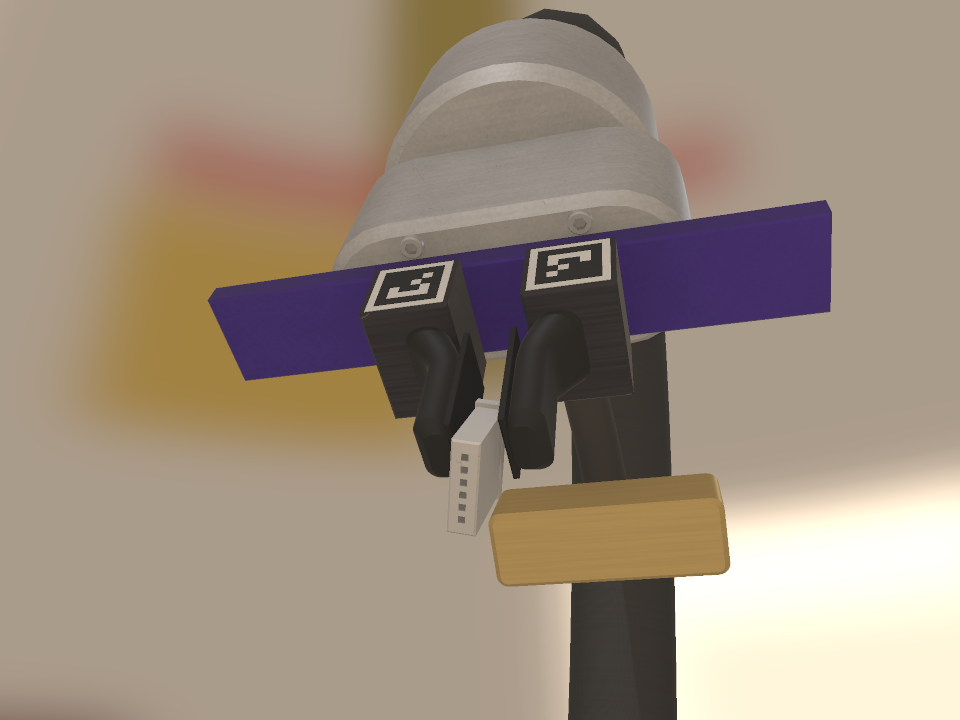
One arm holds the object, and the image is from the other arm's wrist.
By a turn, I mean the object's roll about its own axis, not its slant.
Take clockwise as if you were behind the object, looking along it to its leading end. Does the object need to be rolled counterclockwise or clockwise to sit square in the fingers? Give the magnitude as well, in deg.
Clockwise, 13°
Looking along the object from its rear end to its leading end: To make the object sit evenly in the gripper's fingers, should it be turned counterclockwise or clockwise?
Clockwise
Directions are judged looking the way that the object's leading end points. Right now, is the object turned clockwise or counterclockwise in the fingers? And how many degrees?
Counterclockwise, 13°
